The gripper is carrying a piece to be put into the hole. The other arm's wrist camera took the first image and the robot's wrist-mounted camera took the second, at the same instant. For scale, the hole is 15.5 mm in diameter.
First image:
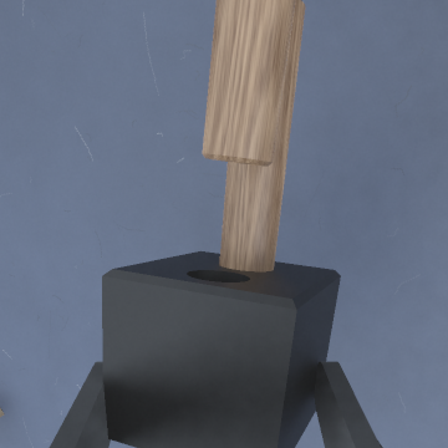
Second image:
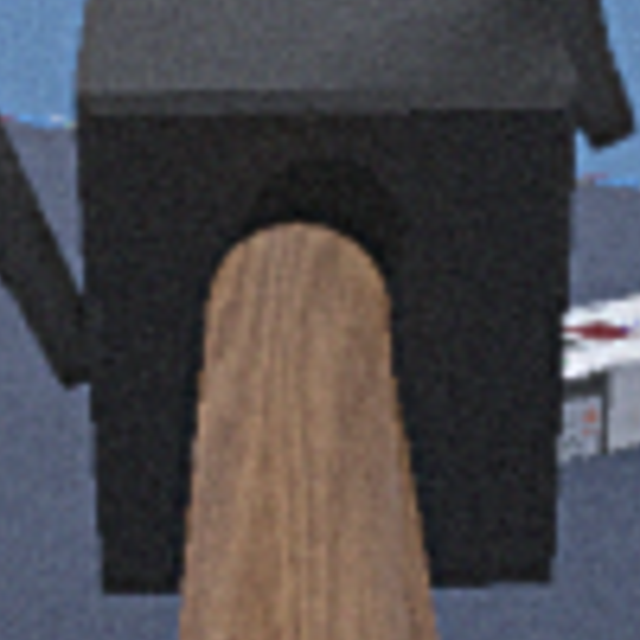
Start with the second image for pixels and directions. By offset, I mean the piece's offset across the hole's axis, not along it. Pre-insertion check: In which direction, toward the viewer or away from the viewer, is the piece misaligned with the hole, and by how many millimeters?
Toward the viewer, 3 mm

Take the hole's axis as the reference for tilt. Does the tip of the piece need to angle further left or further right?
Further left

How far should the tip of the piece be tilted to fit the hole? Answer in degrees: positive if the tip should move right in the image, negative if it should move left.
-2.1°

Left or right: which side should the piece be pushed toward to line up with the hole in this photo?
right

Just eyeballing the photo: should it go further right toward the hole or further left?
It should go further right.

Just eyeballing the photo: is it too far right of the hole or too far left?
It's too far left.
